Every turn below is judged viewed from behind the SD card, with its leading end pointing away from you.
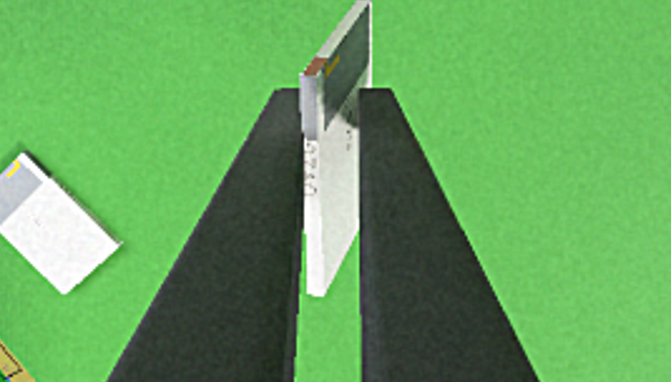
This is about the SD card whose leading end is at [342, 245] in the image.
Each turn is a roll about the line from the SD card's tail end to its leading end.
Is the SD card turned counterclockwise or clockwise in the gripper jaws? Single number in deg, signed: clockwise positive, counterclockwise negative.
17

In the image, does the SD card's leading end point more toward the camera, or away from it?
away
